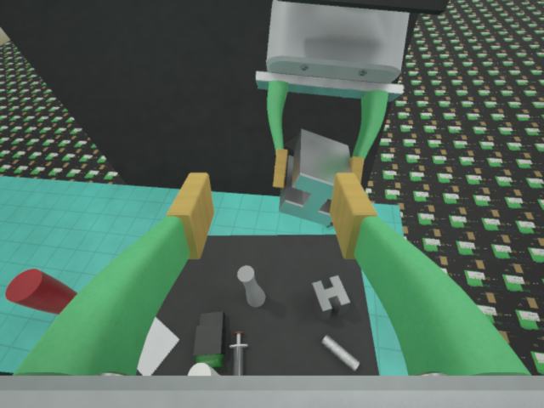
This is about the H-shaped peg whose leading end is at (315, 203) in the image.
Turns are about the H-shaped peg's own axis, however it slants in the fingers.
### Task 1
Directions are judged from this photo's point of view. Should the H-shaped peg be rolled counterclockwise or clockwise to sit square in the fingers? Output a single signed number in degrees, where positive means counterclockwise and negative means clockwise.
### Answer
16
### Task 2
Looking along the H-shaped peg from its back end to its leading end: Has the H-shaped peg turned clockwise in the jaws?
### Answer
No
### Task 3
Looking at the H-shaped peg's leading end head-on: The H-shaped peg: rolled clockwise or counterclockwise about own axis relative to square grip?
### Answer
Clockwise
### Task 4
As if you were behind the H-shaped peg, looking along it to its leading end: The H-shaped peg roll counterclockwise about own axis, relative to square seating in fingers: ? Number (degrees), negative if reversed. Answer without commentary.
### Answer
16
